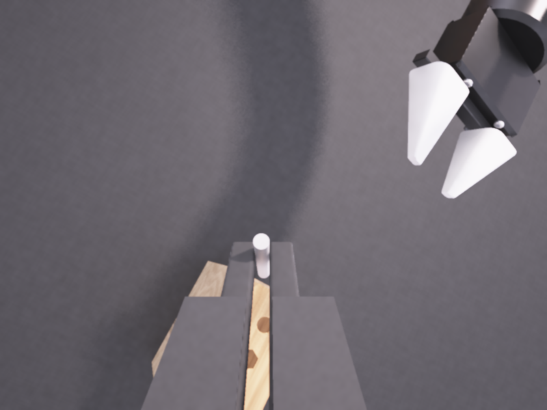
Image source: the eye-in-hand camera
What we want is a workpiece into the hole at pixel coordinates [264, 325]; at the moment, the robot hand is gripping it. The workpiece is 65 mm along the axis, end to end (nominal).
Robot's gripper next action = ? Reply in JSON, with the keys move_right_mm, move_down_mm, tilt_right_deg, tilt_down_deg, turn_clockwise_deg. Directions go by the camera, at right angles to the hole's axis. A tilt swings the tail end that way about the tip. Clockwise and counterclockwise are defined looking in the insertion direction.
{"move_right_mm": 0.9, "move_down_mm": 29.1, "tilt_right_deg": 5, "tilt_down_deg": 8, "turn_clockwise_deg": 0}
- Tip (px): (263, 272)
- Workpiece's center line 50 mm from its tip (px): (262, 250)
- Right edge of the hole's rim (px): (272, 324)
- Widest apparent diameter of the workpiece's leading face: 12 px
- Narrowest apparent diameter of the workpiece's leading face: 12 px
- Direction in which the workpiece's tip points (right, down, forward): [0.00, 0.35, 0.94]
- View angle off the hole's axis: 6°

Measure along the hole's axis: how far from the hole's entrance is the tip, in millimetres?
Unclear when looking along the axis: probably 0 to 18 mm. A look from the side would settle it.
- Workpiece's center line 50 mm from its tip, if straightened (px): (272, 266)
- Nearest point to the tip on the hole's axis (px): (265, 325)
